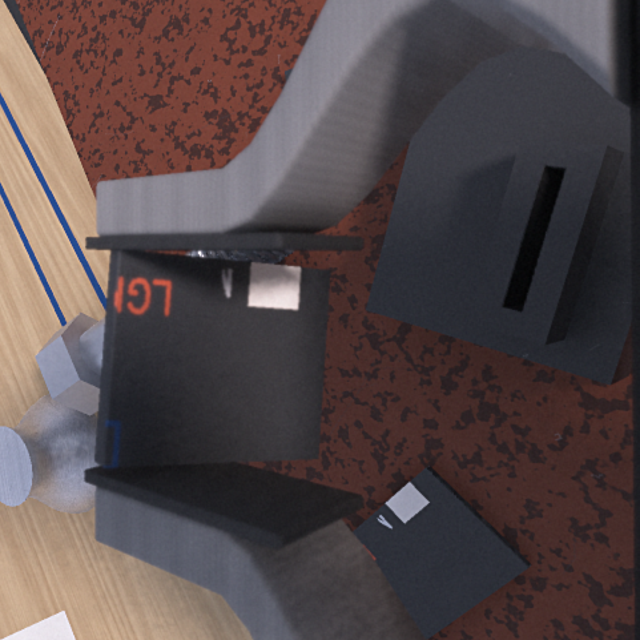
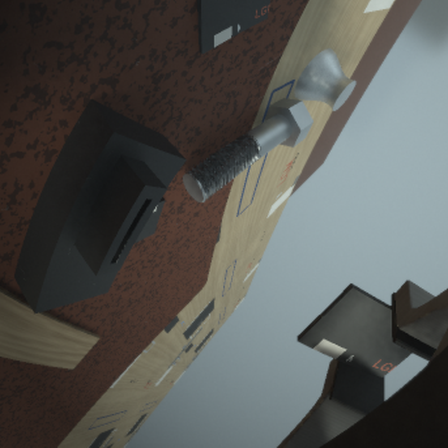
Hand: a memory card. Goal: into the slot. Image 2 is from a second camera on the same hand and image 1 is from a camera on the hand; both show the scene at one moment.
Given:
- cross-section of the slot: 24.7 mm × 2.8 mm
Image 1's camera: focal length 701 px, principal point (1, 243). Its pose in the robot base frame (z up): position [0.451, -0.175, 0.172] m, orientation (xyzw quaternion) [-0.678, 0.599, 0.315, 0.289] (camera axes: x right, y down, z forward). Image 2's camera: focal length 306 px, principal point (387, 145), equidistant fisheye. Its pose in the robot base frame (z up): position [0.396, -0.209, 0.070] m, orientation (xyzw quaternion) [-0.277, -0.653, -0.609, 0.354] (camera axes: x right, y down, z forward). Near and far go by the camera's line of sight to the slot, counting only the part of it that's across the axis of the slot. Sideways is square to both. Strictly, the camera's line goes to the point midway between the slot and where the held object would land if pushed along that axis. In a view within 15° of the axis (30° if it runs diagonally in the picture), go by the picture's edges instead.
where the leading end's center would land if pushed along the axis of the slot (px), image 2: (170, 183)
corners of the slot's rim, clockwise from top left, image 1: (544, 165), (565, 168), (521, 312), (502, 307)
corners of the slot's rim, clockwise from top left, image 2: (146, 199), (152, 199), (116, 262), (110, 264)
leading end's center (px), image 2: (322, 313)
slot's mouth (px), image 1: (533, 239)
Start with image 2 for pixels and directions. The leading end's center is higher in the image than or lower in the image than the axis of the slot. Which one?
higher
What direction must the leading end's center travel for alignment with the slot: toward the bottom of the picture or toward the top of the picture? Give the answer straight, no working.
down
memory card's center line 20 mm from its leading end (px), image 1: (193, 358)
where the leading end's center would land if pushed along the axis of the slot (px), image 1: (468, 334)
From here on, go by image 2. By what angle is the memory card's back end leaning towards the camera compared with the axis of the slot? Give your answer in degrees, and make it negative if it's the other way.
-15.5
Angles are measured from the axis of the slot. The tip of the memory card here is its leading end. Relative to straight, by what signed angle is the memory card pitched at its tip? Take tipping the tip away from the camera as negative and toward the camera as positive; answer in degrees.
+15.5°
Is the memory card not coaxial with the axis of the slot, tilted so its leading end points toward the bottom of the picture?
yes
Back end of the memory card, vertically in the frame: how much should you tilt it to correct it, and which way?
6.6°, down
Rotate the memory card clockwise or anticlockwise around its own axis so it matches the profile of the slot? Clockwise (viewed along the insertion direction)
clockwise
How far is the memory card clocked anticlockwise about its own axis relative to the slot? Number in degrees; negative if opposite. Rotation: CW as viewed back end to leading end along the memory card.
13.0
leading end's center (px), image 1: (319, 363)
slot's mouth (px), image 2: (129, 232)
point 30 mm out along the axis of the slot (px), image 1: (471, 235)
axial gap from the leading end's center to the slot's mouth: 55 mm
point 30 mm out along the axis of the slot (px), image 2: (203, 310)
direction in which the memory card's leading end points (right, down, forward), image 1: [0.92, 0.09, 0.39]
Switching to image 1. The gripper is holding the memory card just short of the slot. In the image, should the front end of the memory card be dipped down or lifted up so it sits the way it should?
up
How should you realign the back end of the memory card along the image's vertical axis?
Tilt it down
